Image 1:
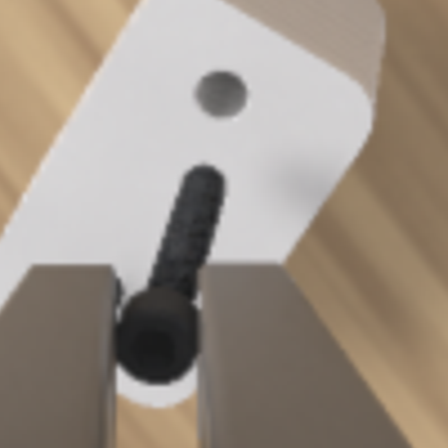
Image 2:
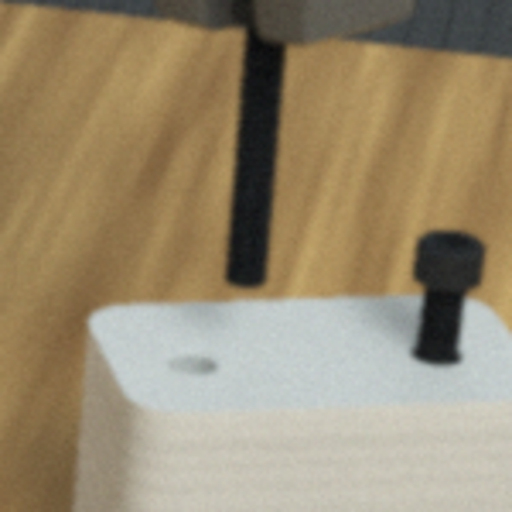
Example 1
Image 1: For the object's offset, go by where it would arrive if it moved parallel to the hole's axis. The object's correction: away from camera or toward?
Toward the camera.

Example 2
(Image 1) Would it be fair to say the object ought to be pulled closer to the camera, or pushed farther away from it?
pulled
